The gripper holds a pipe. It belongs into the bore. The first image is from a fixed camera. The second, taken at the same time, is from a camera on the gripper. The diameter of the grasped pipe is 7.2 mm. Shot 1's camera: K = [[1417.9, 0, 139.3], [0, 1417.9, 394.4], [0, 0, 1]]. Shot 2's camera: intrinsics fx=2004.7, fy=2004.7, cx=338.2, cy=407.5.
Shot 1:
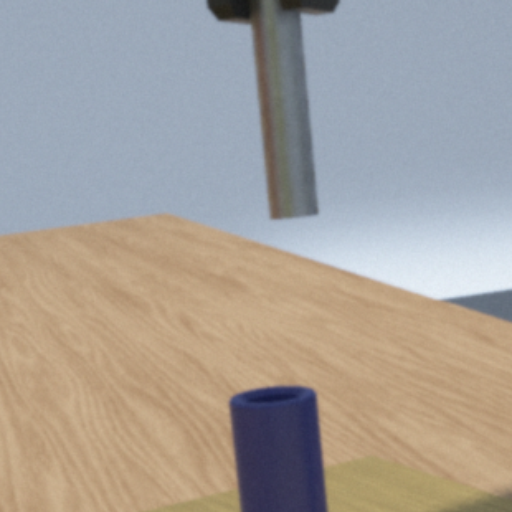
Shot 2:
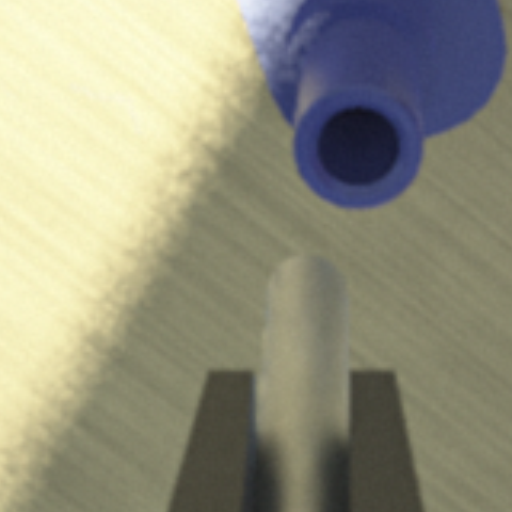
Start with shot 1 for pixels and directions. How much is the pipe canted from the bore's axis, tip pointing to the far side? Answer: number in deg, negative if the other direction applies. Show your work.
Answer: If it were straight, the pipe would be seen about 85° from end-on
It's seen about 88° from end-on
Its tail end leans 88 - 85 = 3° to the far side, so its tip points to the near side
Answer: -3
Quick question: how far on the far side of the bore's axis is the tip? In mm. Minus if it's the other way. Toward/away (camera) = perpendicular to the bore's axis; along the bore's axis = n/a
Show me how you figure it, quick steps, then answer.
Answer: Shot 1: tip at [294, 217], bore at [272, 395]
Shot 2: tip at [307, 291], bore at [358, 149]
Let g be the gap along the axis, d the offset away from shot 1's camera, and s the offset to the right in shot 1
s ≈ 5.7 mm
In shot 1 it looks 25.6 mm out along the axis: 0.98 g + 0.22 d = 25.6
In shot 2 it looks 12.8 mm out along the axis: 0.32 g + 0.88 d + 0.35 s = 12.8
Solving: g = 25.4 mm, d = 3.0 mm
Answer: 3.0
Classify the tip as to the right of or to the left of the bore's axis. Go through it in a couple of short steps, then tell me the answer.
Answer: Tip at [294, 217], bore at [272, 395]
Gap along the axis ≈ 25.6 mm
Pushed straight in, it lands at [310, 387]
Its miss has a component of 38.8 px right
Scale that way ≈ 6.74 px/mm
Offset = 38.8 / 6.74 = 5.8 mm
Answer: right
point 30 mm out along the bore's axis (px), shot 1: [251, 192]
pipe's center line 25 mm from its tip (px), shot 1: [277, 42]
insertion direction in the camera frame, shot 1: [0.12, 0.97, 0.21]
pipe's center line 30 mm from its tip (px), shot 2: [302, 459]
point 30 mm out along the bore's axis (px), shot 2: [355, 259]
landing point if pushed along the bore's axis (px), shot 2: [315, 194]
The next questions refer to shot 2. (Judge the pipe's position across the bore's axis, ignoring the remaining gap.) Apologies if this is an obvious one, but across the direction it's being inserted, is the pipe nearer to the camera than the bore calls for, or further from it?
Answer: further
